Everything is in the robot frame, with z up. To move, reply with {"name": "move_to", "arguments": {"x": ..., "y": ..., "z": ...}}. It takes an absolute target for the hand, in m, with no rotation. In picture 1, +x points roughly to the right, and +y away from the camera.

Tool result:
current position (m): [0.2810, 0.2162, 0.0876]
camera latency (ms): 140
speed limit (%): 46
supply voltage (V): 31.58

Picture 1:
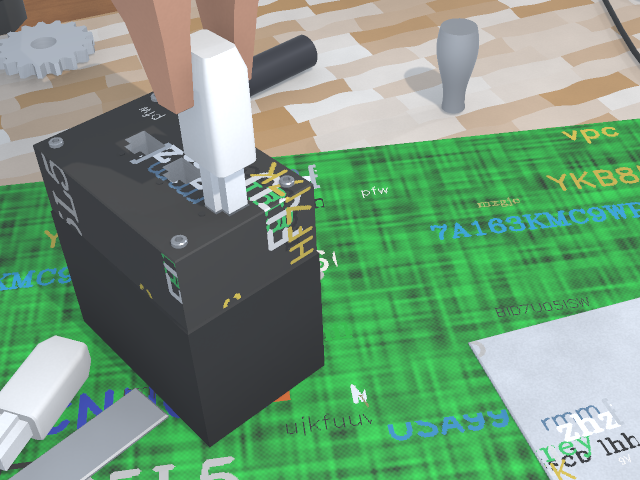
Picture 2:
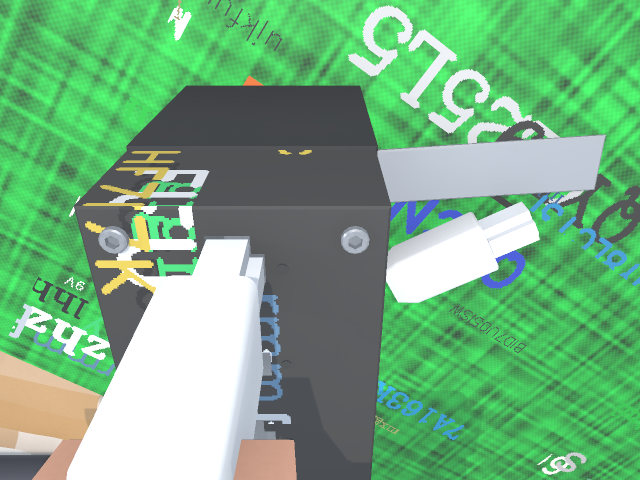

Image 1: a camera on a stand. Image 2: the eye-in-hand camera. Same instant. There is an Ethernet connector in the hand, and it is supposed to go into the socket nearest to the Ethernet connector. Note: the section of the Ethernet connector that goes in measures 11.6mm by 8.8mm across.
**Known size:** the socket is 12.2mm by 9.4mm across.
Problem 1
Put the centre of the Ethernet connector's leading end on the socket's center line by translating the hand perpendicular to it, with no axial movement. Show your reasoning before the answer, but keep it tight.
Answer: Now at [0.2810, 0.2162, 0.0876]
Move by [0.0001, 0.0000, 0.0000]
x: 0.2810 + 0.0001 = 0.2811
y: 0.2162 + 0.0000 = 0.2162
z: 0.0876 + 0.0000 = 0.0876
Final answer: {"name": "move_to", "arguments": {"x": 0.2811, "y": 0.2162, "z": 0.0876}}
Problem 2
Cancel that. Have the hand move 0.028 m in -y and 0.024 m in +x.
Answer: {"name": "move_to", "arguments": {"x": 0.3050, "y": 0.1882, "z": 0.0876}}
